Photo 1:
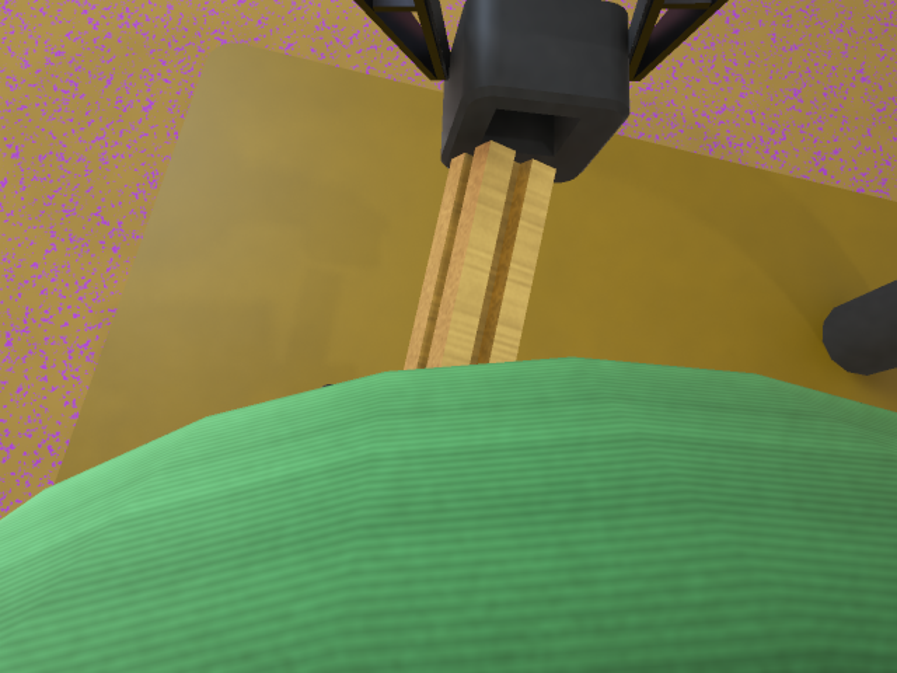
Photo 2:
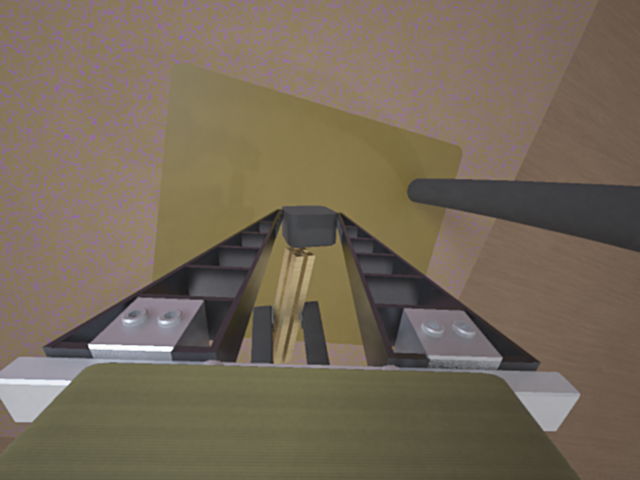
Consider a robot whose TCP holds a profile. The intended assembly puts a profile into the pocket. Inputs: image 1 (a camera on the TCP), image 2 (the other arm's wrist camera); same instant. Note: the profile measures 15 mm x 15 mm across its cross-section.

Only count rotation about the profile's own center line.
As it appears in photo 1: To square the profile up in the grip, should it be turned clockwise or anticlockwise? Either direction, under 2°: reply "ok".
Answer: anticlockwise
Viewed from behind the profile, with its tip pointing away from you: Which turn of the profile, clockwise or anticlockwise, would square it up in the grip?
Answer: anticlockwise
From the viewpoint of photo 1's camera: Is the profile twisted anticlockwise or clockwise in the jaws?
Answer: clockwise
